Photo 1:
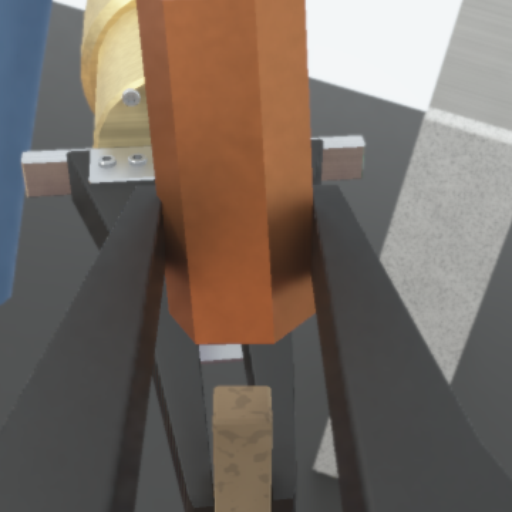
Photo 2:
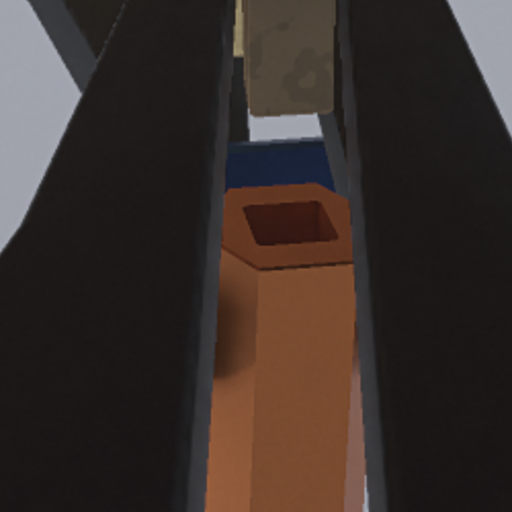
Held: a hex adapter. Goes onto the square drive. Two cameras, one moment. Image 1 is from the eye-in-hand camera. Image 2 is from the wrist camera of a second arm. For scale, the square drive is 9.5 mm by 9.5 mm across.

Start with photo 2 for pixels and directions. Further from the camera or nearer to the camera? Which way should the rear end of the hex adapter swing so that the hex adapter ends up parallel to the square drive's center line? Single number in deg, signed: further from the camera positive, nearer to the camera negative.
7.3
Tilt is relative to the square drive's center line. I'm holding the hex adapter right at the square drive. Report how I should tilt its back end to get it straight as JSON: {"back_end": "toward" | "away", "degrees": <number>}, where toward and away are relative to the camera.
{"back_end": "away", "degrees": 7.3}
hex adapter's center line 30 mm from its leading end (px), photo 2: (280, 441)
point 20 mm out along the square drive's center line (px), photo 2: (289, 242)
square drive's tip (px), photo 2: (288, 96)
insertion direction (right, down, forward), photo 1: [-0.02, 0.87, 0.49]
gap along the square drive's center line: 17 mm
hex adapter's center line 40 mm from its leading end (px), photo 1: (223, 51)
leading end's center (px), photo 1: (242, 314)
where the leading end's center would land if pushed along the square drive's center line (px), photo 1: (242, 401)
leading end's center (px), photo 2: (289, 222)
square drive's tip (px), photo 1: (242, 402)
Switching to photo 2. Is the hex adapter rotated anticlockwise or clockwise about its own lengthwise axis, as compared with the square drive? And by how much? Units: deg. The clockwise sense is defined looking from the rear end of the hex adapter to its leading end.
clockwise, 6.5 deg
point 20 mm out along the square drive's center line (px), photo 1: (242, 298)
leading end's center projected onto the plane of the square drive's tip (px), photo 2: (288, 96)
